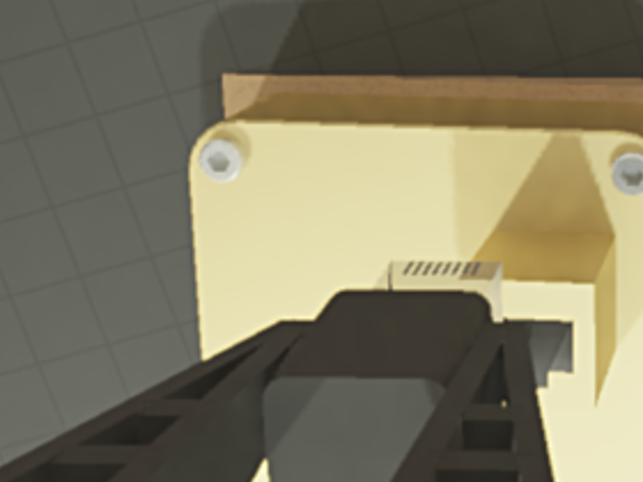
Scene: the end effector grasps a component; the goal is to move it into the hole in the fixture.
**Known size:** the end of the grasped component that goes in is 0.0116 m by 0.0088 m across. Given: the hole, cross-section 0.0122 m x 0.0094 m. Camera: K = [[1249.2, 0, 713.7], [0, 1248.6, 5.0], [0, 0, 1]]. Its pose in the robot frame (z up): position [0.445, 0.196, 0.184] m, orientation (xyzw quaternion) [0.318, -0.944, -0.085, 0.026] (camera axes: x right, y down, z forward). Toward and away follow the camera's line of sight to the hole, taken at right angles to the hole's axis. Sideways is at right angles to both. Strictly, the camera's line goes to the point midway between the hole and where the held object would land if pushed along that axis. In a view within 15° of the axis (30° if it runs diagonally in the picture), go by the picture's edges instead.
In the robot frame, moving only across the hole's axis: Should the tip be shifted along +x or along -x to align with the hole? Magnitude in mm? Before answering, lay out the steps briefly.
Move right ≈ 11.0 mm, along [-0.99, -0.10, 0.07]
Move farther from the camera ≈ 12.8 mm, along [-0.11, 0.99, -0.04]
x: 11.0 × -0.99 + 12.8 × -0.11 = -12.3 mm
Answer: 12.3 mm -x
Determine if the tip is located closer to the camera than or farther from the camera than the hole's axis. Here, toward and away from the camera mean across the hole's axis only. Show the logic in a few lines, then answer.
Tip at [447, 289], hole at [526, 345]
Gap along the axis ≈ 22.2 mm
Pushed straight in, it lands at [500, 217]
Its miss has a component of 95.5 px closer to the camera
Scale that way ≈ 7.48 px/mm
Offset = 95.5 / 7.48 = 12.8 mm
Answer: closer
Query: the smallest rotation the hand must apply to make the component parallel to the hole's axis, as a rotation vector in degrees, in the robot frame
[-2, 4, 0]
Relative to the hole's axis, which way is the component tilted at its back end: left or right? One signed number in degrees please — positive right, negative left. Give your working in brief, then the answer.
Tip at [447, 289]
30 mm back along its center line: [367, 437]
If it were straight, that would be at [341, 434]
The difference has a component of 23.9 px right
At about 12.19 px/mm, that's 23.9 / 12.19 = 2.0 mm
Its back end leans asin(2.0 / 30) = 4° that way, so its tip points left
Answer: 4
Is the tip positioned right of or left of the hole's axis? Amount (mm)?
11.0 mm left
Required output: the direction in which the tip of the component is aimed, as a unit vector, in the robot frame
[0.00, -0.01, -1.00]
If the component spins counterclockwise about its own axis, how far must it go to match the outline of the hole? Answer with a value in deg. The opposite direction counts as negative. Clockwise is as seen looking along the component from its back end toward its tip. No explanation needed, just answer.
0
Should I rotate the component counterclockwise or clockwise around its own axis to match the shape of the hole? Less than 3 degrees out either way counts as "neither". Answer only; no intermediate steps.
neither
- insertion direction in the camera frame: [0.08, -0.17, 0.98]
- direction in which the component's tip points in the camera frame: [0.01, -0.18, 0.98]
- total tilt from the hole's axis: 4 degrees
